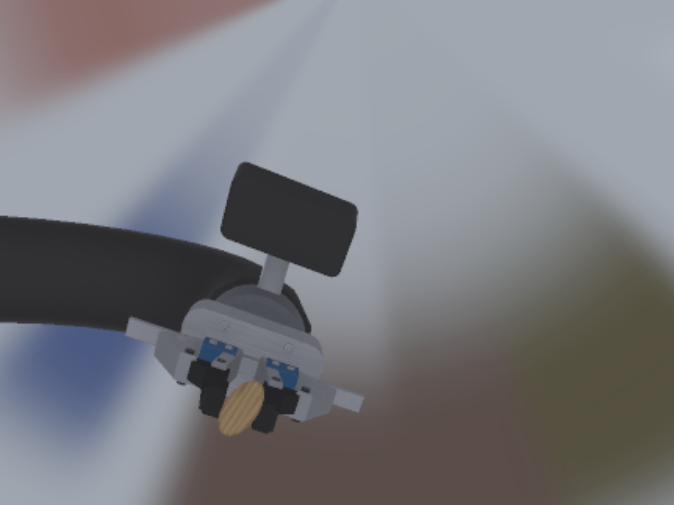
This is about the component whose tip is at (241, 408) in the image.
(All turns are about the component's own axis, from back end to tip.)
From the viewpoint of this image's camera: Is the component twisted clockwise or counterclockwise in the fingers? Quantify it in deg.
Clockwise, 19°

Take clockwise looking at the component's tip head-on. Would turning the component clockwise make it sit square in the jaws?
No

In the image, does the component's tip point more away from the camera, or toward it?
Toward
